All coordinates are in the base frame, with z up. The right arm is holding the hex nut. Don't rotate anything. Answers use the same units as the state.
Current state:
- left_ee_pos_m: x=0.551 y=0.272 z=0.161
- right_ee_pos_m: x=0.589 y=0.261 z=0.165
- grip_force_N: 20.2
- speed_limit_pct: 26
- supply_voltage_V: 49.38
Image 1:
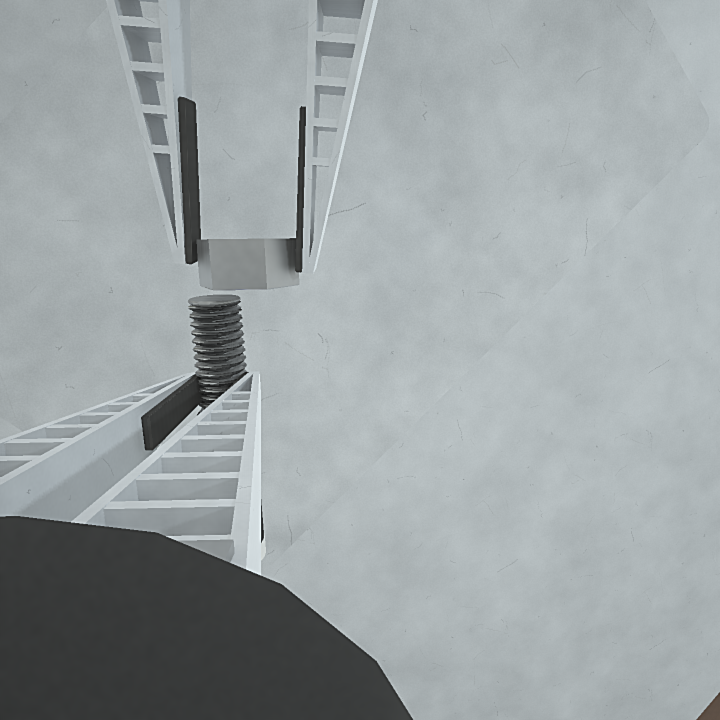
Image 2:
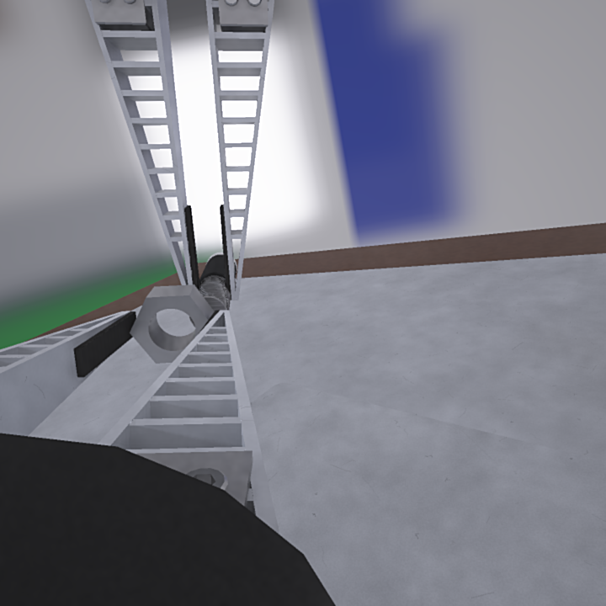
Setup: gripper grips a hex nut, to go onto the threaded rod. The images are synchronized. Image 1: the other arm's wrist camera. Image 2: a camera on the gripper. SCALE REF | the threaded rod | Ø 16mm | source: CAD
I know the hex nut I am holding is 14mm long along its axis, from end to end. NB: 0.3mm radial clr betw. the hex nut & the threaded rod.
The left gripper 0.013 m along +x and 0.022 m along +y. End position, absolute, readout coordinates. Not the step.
x=0.564 y=0.294 z=0.161
